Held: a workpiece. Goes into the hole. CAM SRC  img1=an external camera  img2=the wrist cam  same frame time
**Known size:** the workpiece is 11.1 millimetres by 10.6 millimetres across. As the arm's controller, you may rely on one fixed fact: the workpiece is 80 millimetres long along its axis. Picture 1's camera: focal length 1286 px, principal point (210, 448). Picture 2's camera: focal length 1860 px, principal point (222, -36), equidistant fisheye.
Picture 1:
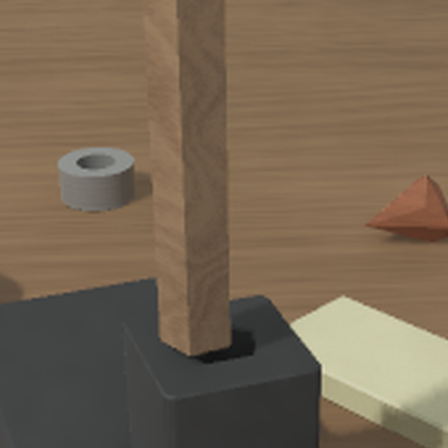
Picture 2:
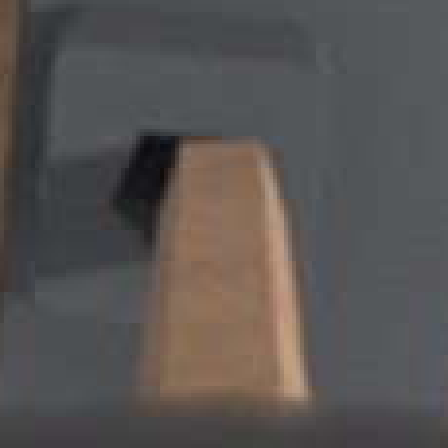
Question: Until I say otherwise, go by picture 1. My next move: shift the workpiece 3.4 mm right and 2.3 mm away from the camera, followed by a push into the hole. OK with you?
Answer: No. Twist the workpiece 6° clockwise, as seen from its tail end. Then make that move, and guide it straight in.
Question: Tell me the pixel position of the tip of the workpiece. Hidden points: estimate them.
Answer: (197, 340)
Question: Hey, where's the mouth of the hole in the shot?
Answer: (219, 342)
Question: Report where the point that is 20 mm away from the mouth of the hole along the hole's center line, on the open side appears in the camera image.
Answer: (216, 226)
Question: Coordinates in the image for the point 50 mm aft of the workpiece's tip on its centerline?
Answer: (187, 18)
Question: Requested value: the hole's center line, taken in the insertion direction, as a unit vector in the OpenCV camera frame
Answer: [0.02, 0.82, 0.57]
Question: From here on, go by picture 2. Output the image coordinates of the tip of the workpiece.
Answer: (222, 191)
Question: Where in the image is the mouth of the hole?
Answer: (178, 194)
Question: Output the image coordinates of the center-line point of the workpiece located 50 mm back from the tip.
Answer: (222, 382)
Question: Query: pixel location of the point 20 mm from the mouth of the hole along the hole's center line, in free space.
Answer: (172, 256)
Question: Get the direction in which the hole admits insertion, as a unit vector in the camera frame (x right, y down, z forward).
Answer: [0.00, -0.13, 0.99]
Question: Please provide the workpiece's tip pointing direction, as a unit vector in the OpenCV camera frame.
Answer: [0.00, -0.13, 0.99]
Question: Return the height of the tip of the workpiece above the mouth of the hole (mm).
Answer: 1.7 mm
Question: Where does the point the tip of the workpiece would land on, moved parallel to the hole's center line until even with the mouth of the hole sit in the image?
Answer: (222, 186)
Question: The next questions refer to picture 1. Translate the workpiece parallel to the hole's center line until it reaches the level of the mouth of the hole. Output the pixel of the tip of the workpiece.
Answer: (197, 350)
